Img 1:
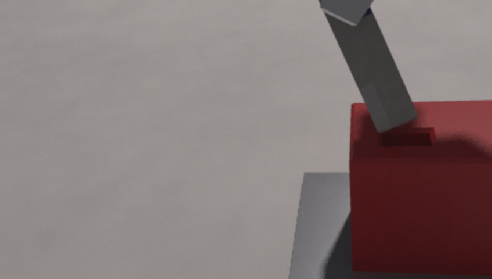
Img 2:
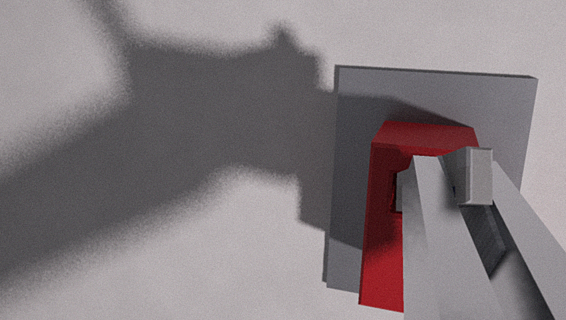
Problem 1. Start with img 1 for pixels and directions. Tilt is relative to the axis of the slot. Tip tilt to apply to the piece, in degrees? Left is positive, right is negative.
+24°

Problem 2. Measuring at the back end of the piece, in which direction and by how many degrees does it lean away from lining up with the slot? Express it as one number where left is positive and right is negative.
+24°

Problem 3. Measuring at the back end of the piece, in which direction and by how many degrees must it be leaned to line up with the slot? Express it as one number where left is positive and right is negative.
-24°

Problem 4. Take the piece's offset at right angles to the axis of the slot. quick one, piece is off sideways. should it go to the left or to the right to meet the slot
to the right

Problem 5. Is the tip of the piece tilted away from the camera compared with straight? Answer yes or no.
no

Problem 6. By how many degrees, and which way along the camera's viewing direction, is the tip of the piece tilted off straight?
18° toward the camera
